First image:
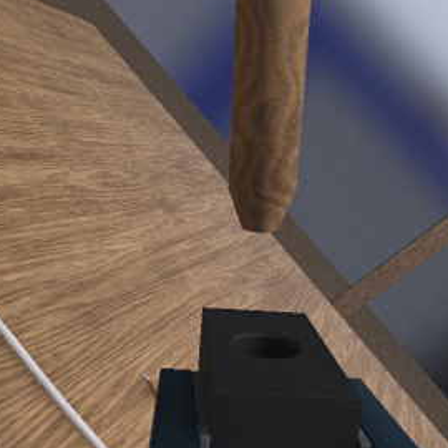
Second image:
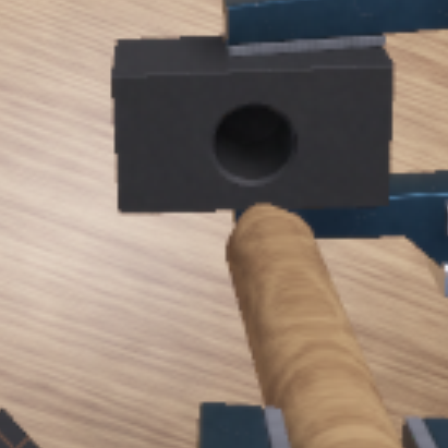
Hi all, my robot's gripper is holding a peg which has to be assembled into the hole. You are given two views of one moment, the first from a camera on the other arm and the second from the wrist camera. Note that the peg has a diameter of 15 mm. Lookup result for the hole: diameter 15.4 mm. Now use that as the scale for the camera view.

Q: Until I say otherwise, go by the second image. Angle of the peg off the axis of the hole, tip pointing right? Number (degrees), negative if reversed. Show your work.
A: Tip at (261, 224)
50 mm back along its center line: (320, 397)
If it were straight, that would be at (289, 384)
The difference has a component of 28.3 px right
At about 7.56 px/mm, that's 28.3 / 7.56 = 3.7 mm
Its tail end leans asin(3.7 / 50) = 4° that way, so its tip points left
=> -4
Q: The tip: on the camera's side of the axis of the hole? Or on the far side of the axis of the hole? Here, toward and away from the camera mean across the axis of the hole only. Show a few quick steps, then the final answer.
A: The second image: tip at (261, 224), hole at (253, 145)
The first image: tip at (259, 228), hole at (265, 344)
Let g be the gap along the axis, d the offset away from the second image's camera, and s the offset to the right in the second image
s ≈ -1.1 mm
In the second image it looks 13.8 mm out along the axis: 0.37 g + 0.93 d + 0.01 s = 13.8
In the first image it looks 26.2 mm out along the axis: 0.94 g - 0.12 d - 0.33 s = 26.2
Solving: g = 28.0 mm, d = 3.7 mm
=> far side
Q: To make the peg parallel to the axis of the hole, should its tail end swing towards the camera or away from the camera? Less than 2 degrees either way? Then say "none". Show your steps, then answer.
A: Tip at (261, 224)
50 mm back along its center line: (320, 397)
If it were straight, that would be at (289, 384)
The difference has a component of 17.7 px away from the camera
At about 6.34 px/mm, that's 17.7 / 6.34 = 2.8 mm
Its tail end leans asin(2.8 / 50) = 3° that way, so its tip points towards the camera
=> towards
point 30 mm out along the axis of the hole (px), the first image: (277, 221)
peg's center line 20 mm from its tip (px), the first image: (264, 139)
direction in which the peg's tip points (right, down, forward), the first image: [0.00, 0.95, 0.32]
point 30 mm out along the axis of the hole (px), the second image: (265, 209)
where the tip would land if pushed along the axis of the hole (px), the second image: (251, 163)
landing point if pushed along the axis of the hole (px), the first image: (249, 342)
